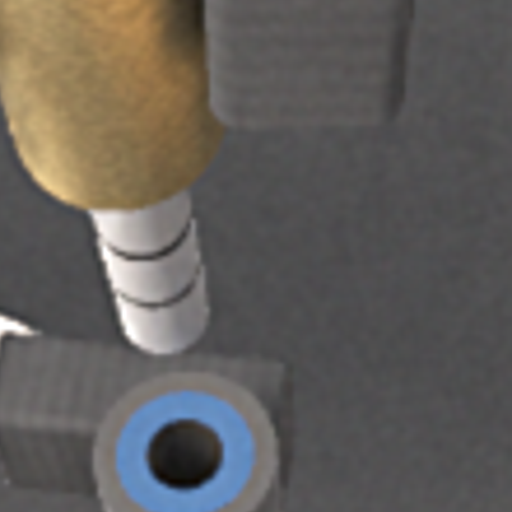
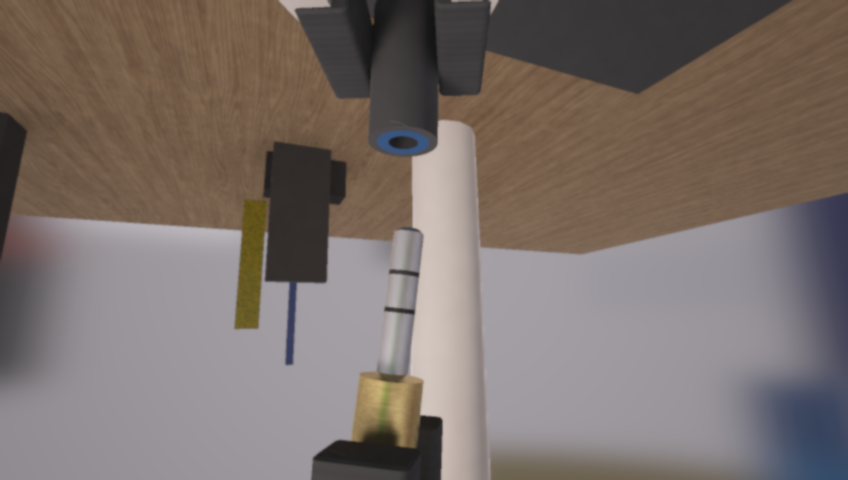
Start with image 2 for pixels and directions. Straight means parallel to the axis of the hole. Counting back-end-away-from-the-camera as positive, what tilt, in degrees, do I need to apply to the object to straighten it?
-2 degrees
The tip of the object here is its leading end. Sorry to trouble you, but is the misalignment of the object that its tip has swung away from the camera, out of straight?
No
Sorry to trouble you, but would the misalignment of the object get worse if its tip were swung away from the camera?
No
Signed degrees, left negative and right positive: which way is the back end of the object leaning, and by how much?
-6°
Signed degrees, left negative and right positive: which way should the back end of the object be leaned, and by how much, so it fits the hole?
+6°
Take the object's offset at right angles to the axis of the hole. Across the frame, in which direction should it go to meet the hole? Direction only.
left
